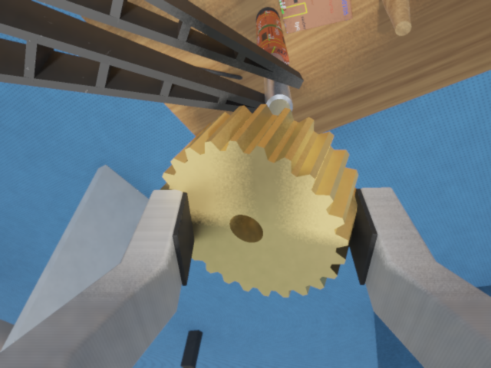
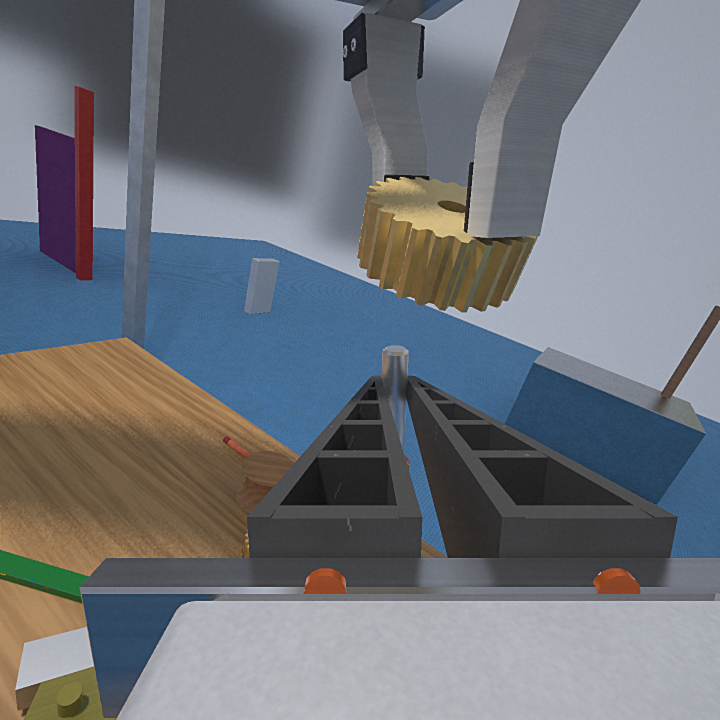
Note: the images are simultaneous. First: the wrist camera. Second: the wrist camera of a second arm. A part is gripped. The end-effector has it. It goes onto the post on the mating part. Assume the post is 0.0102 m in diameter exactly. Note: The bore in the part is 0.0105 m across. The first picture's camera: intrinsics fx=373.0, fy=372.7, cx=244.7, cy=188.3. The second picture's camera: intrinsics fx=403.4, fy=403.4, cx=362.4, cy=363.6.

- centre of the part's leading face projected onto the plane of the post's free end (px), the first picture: (268, 139)
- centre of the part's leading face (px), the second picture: (434, 267)
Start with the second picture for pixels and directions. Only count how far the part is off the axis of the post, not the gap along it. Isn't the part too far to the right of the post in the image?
Yes
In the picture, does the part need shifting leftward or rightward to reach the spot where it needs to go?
It needs shifting leftward.
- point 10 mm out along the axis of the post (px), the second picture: (396, 323)
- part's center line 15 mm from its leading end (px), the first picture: (255, 213)
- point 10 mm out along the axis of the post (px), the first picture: (280, 120)
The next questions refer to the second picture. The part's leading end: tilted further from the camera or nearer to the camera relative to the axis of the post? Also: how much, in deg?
further, 18°
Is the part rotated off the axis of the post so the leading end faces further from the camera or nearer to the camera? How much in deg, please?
further, 18°
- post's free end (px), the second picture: (395, 348)
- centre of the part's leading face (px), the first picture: (271, 185)
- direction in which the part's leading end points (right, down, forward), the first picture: [0.38, -0.57, 0.73]
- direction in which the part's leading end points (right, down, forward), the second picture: [-0.15, 0.75, 0.64]
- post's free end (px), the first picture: (279, 108)
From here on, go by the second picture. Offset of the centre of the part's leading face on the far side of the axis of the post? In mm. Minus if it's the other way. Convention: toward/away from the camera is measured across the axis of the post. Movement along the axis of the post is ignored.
3.7
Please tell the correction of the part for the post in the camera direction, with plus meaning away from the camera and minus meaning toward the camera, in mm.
-3.7 mm
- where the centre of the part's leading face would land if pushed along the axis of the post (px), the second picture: (429, 347)
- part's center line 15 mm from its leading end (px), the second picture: (446, 228)
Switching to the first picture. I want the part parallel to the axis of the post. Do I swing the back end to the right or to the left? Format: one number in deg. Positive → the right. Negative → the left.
21
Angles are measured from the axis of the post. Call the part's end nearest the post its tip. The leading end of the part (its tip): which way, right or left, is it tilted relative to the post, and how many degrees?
Right, 21°
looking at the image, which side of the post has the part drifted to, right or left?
left
